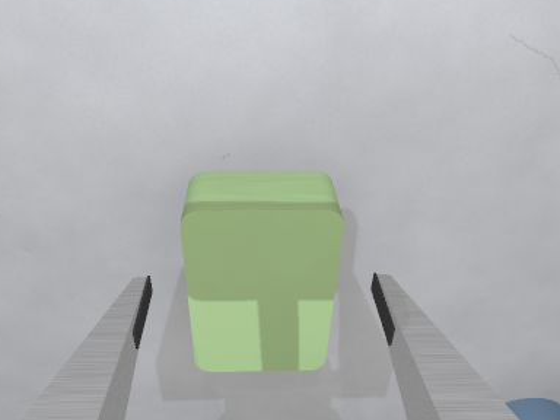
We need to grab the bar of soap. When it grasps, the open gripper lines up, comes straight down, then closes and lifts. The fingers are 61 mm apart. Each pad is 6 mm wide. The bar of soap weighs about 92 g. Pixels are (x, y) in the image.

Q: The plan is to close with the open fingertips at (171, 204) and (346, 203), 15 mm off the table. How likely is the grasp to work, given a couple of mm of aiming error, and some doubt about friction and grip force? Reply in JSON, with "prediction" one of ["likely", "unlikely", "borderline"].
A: {"prediction": "likely"}
